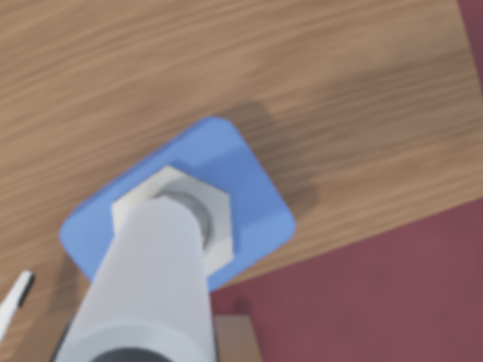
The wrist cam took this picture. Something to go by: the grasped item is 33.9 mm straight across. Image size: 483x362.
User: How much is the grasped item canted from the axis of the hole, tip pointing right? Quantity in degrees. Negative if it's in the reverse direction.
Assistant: 2
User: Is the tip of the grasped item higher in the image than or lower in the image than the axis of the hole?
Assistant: higher
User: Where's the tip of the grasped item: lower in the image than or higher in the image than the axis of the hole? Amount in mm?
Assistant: higher, 3 mm
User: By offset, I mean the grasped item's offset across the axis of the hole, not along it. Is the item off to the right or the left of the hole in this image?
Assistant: The left
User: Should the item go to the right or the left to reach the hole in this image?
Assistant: The right
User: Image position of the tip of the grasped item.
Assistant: (159, 238)
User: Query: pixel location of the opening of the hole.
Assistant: (173, 232)
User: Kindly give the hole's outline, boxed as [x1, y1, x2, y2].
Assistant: [135, 195, 210, 268]
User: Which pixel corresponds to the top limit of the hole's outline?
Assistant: (173, 195)
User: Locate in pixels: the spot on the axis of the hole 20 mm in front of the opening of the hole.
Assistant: (174, 243)
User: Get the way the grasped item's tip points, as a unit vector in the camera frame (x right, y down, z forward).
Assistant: [0.00, -0.30, 0.95]
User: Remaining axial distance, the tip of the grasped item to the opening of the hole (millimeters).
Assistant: Can't tell exactly from nearly end-on: about 3 to 30 mm. A side view would settle it.
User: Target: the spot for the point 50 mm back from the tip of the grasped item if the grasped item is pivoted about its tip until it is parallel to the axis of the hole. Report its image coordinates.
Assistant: (159, 275)
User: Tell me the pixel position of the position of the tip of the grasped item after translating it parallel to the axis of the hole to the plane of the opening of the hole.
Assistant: (159, 225)
